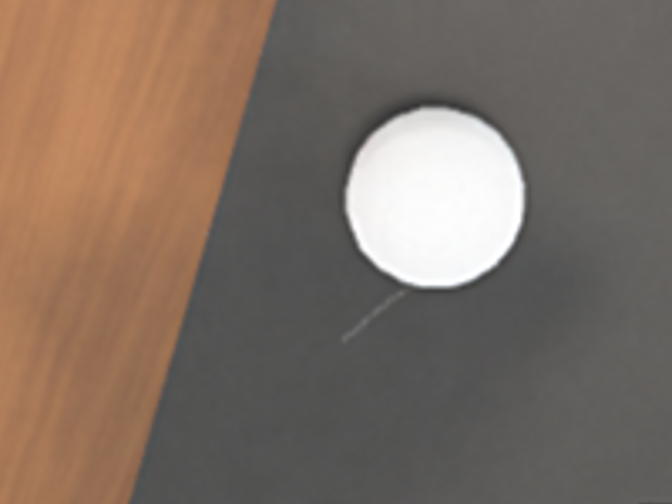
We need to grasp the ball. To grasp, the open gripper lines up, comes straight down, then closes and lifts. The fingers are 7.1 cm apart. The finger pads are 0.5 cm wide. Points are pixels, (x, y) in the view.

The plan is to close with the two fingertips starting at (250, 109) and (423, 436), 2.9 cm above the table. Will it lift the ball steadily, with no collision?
No.
